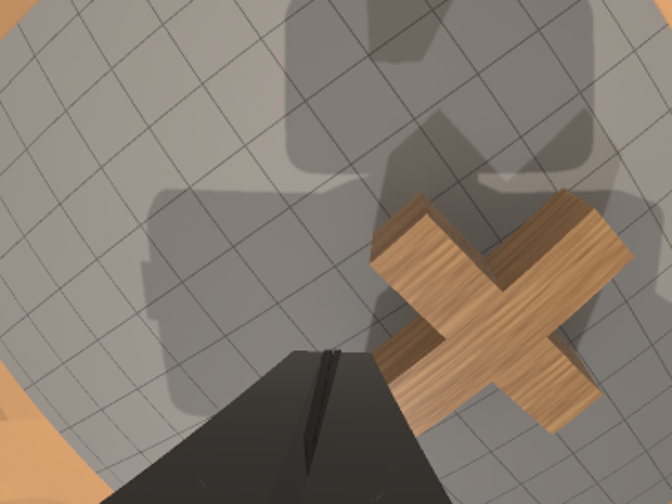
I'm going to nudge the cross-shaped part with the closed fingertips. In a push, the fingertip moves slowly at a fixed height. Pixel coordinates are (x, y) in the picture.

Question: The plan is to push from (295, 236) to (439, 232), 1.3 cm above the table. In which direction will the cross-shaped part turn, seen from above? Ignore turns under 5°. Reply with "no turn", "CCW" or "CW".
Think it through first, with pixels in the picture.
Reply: In the picture, it goes mostly right.
The center of mass is at (488, 317).
The push's line passes above the center of mass.
Pushing right, above the center of mass, turns it clockwise.
Answer: CW
